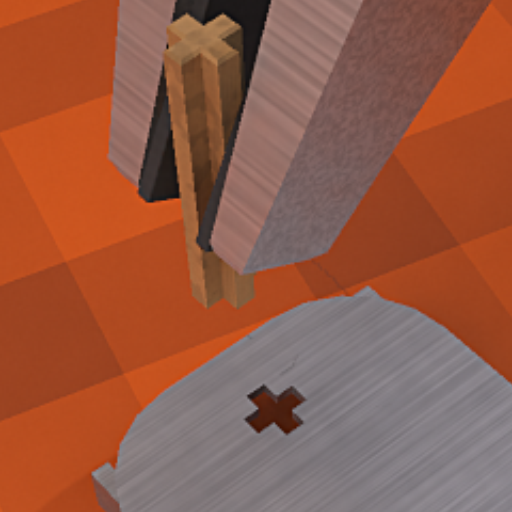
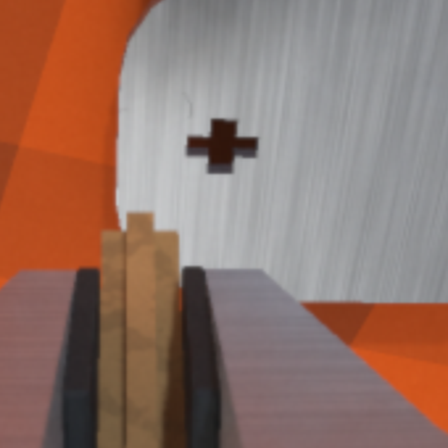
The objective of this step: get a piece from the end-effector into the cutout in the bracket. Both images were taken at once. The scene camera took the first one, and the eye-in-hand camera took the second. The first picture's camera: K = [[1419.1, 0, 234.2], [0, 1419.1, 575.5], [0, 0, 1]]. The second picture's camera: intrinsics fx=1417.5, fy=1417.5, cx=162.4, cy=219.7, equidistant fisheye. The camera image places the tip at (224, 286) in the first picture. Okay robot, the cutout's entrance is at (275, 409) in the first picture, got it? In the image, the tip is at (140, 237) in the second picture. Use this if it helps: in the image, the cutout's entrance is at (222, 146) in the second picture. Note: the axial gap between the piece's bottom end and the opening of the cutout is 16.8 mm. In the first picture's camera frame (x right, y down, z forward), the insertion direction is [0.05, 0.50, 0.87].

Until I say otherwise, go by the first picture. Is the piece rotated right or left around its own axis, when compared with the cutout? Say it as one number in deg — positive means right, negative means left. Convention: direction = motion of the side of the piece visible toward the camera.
2
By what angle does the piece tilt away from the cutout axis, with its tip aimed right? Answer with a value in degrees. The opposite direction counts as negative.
0
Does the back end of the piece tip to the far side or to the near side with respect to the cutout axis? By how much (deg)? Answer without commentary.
0°
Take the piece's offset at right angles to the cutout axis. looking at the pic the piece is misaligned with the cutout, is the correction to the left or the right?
to the right
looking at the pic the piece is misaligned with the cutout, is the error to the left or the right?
to the left
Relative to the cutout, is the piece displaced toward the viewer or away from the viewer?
Away from the viewer
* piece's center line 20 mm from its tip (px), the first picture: (214, 178)
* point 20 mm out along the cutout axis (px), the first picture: (271, 317)
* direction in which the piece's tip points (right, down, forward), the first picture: [0.06, 0.49, 0.87]
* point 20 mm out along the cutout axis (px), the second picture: (230, 260)
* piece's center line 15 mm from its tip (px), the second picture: (140, 334)
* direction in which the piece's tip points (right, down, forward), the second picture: [-0.02, -0.69, 0.72]
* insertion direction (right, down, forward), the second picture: [-0.02, -0.69, 0.73]
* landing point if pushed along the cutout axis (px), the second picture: (139, 143)
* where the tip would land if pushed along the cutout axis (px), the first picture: (231, 364)
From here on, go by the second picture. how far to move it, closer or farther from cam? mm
farther, 1 mm
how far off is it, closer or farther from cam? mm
closer, 1 mm
